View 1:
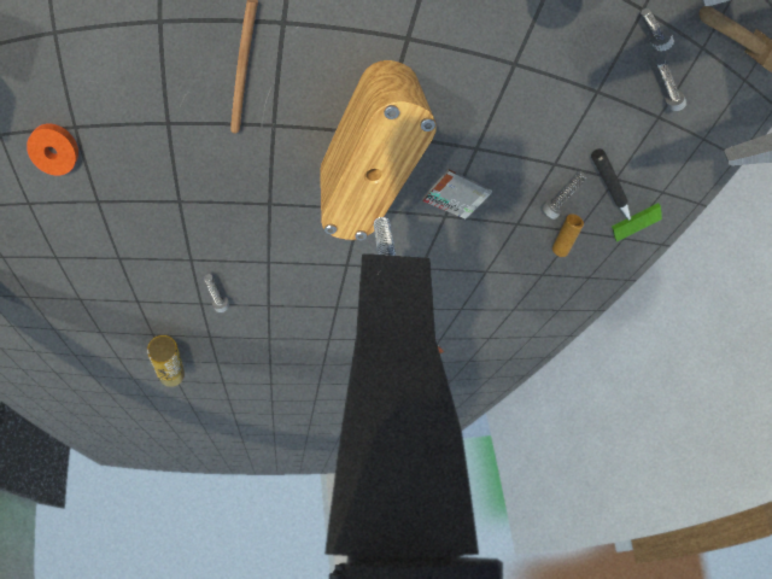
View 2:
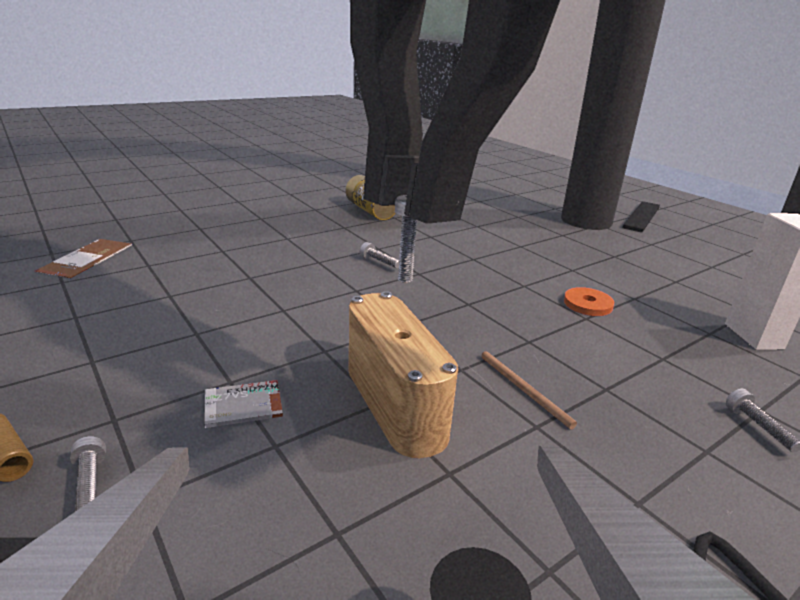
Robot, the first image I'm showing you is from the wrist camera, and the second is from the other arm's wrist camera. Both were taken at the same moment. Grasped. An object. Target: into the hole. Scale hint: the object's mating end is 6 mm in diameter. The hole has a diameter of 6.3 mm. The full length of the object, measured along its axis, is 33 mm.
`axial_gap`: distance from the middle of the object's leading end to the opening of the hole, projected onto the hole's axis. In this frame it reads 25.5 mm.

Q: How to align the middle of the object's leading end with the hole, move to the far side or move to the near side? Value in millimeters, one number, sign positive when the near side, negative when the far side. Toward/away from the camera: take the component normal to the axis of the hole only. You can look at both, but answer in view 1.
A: 0.1

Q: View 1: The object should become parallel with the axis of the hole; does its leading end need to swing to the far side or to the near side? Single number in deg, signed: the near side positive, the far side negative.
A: 0

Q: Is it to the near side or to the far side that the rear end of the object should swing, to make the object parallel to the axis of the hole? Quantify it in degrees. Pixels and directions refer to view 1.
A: 0°
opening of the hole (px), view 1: (374,176)
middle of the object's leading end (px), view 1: (381,222)
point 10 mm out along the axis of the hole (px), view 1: (376,193)
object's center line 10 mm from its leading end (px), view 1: (384,243)
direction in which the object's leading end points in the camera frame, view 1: [-0.12, -0.82, 0.56]
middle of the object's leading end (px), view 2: (405,279)
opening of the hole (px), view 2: (402,334)
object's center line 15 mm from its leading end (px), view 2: (407,245)
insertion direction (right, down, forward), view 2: [-0.05, 0.88, 0.47]
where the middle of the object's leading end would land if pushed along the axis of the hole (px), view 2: (402,333)
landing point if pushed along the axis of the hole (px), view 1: (374,176)
